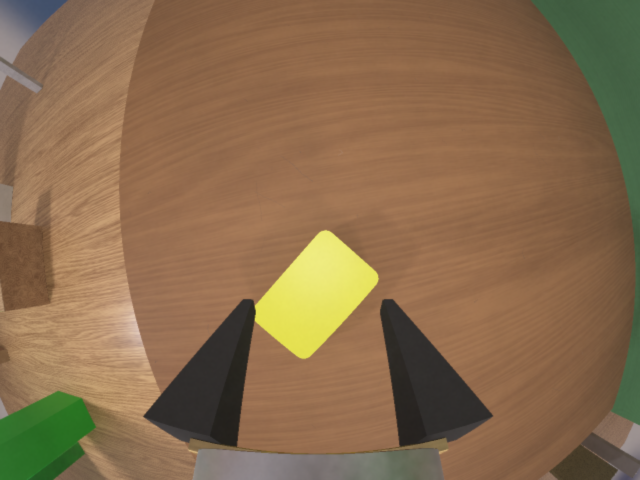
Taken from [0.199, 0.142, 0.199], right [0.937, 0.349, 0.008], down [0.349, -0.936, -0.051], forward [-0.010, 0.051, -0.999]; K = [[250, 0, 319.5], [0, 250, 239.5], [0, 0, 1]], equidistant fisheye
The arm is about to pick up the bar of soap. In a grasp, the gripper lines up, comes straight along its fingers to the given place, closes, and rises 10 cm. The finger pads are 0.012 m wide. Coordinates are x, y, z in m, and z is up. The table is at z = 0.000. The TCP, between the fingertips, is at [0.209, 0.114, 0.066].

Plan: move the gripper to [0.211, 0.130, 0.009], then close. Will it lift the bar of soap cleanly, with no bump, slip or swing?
No
